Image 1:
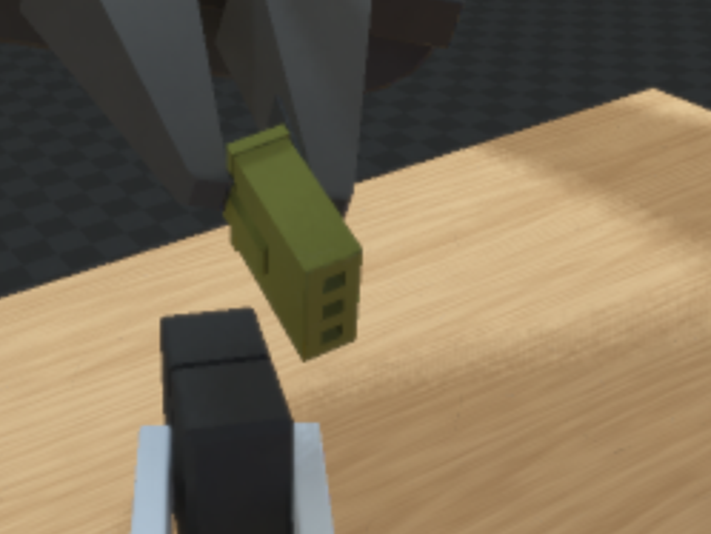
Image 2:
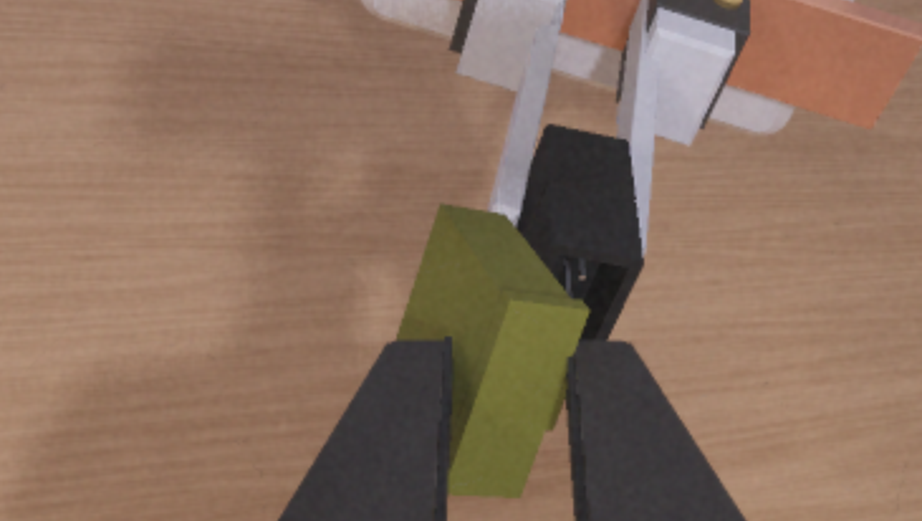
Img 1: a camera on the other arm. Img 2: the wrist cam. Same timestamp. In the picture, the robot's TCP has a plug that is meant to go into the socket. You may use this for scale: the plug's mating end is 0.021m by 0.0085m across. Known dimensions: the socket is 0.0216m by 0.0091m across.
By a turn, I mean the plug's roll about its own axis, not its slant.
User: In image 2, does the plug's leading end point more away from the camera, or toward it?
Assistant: Away
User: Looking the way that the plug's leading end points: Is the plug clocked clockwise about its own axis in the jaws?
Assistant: Yes
